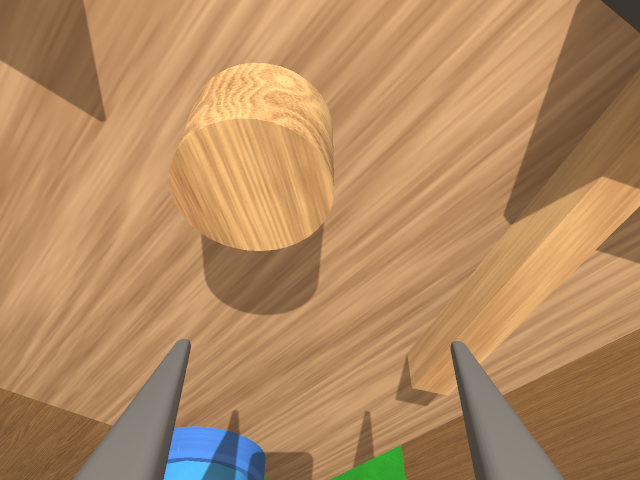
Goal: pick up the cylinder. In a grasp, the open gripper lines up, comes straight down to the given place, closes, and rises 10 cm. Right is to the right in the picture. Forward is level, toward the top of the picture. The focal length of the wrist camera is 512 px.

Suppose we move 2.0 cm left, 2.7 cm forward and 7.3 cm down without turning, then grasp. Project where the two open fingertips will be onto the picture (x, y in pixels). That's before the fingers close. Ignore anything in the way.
(162, 130) and (371, 132)

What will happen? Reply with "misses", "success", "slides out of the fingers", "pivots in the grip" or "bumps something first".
success
